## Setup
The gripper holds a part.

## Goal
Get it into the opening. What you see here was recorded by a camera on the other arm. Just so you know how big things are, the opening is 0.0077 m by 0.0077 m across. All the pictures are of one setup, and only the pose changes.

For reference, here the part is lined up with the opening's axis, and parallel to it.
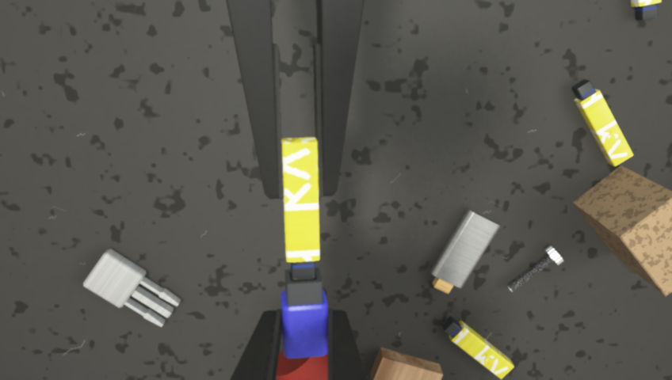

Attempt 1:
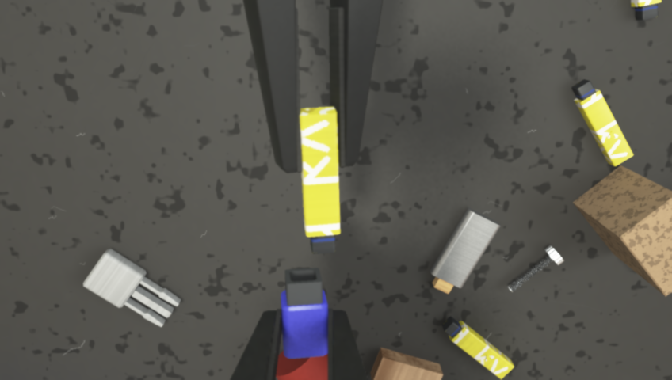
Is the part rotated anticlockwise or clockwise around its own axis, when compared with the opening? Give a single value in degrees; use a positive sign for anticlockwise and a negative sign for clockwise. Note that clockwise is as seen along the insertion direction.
0
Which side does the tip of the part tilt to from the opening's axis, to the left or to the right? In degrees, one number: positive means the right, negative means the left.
1
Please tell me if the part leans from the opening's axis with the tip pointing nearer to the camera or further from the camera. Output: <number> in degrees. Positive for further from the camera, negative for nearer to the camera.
6
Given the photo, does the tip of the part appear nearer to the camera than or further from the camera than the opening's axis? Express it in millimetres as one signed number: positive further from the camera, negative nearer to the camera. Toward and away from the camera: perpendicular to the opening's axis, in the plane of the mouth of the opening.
-2
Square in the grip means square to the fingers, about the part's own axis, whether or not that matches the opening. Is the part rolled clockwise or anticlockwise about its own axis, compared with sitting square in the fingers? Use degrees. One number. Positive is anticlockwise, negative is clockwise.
-16

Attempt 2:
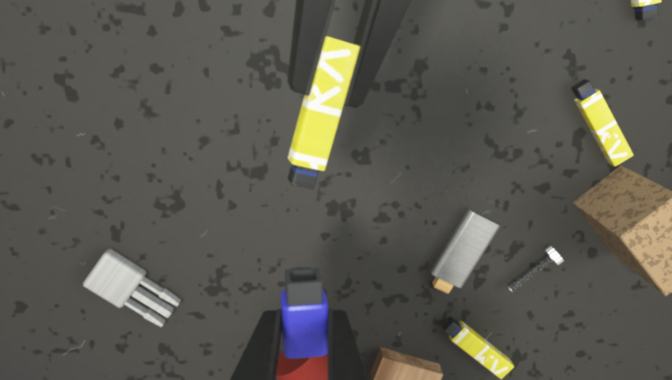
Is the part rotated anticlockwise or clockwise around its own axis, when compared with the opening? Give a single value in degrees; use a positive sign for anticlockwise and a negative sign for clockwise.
8
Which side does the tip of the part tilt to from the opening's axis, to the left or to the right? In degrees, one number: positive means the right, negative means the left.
-17
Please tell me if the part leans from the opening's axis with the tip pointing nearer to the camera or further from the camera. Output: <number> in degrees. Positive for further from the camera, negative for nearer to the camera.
-2
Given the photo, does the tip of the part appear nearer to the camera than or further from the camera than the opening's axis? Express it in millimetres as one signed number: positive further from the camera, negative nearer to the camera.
-1
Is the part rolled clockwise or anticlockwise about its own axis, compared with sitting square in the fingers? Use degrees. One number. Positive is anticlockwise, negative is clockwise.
0

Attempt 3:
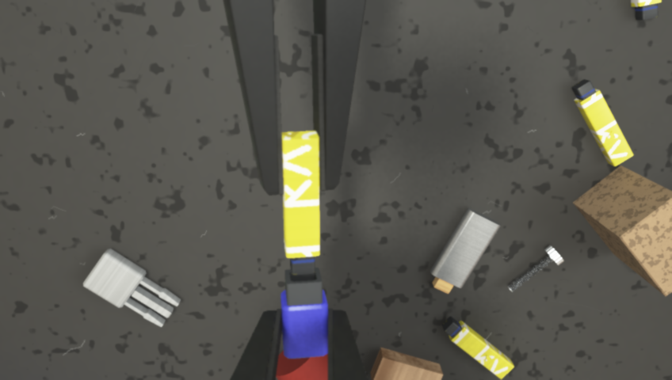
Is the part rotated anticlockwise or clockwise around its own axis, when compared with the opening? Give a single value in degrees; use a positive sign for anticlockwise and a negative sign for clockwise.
2
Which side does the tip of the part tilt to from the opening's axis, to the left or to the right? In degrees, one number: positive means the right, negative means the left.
0
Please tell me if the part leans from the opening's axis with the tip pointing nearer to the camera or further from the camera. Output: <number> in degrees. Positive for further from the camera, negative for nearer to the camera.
5
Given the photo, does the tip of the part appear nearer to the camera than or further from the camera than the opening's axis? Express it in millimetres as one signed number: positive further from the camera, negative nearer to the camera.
-1
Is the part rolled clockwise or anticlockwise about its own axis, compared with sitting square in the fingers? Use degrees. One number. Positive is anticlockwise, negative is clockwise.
-7

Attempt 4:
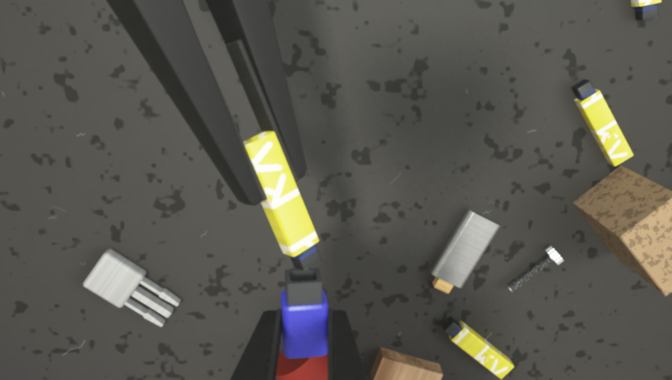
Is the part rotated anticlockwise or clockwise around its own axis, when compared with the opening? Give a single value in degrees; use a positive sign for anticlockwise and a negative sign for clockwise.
27
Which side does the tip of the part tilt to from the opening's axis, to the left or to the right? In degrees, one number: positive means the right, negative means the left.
20
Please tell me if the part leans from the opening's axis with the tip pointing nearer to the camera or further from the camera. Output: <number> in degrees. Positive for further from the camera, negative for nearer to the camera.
2
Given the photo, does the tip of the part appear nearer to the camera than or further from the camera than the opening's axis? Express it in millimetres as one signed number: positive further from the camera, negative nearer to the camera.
1
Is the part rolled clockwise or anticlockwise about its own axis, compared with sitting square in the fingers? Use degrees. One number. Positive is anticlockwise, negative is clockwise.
-4
